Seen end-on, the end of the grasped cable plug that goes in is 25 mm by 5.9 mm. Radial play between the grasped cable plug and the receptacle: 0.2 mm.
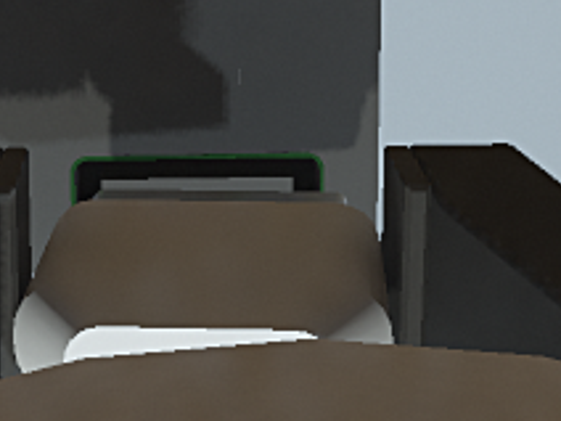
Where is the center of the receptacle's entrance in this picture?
(197, 188)

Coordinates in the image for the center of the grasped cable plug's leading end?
(220, 218)

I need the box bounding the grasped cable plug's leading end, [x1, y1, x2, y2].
[94, 188, 347, 248]

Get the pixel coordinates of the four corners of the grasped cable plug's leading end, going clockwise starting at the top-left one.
(94, 188), (347, 191), (346, 248), (95, 244)

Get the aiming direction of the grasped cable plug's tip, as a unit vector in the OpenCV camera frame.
[0.08, -0.32, 0.94]

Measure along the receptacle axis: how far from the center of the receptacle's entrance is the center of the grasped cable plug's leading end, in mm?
Hard to tell when looking along the axis: roughly 0 to 14 mm. A look from the side would help.

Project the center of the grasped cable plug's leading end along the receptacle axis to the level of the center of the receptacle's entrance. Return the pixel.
(217, 195)

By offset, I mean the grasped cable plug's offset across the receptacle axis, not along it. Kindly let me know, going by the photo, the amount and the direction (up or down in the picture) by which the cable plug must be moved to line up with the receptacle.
Up, 0.7 mm

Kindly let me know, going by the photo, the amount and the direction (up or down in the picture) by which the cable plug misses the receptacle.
Down, 0.7 mm

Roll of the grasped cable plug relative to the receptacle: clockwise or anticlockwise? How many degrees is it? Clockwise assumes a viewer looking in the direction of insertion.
1° clockwise

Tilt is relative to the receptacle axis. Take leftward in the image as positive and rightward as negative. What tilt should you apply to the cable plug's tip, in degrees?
4°

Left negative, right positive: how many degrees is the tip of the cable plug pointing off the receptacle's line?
4°

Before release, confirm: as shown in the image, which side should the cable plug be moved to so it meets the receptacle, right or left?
Left

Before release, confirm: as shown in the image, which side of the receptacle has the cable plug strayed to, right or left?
Right

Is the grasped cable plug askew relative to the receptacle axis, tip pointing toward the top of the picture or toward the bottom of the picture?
Up

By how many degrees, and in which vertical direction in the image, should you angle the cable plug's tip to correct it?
2° down
